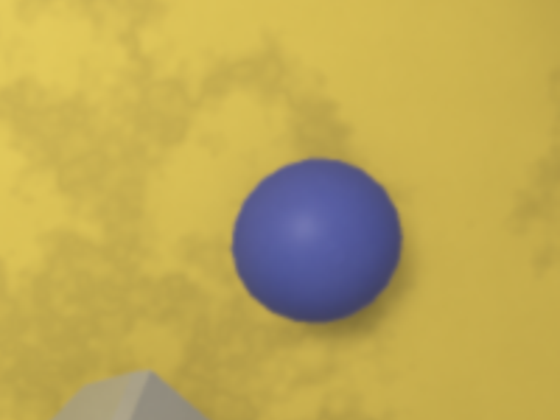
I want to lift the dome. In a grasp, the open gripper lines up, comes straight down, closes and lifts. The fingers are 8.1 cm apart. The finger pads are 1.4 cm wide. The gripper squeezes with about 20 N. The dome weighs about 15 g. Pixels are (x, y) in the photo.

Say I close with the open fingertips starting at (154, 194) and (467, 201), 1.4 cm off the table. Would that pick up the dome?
No
